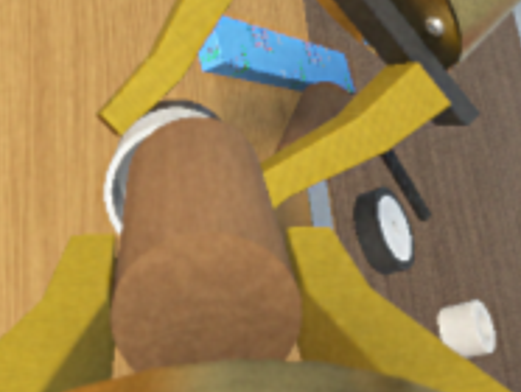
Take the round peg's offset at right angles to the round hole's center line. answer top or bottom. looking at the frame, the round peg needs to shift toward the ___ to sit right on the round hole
bottom
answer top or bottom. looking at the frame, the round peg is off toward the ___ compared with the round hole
top
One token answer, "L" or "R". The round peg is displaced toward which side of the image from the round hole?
R
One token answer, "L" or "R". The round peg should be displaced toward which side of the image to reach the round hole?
L
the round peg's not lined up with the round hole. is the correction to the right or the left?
to the left
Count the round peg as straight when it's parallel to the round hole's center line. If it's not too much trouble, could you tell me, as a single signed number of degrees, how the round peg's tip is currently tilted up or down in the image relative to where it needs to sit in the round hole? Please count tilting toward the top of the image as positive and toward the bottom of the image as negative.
+9°
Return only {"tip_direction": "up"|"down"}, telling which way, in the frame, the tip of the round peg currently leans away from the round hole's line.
{"tip_direction": "up"}
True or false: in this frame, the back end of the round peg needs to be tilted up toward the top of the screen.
True
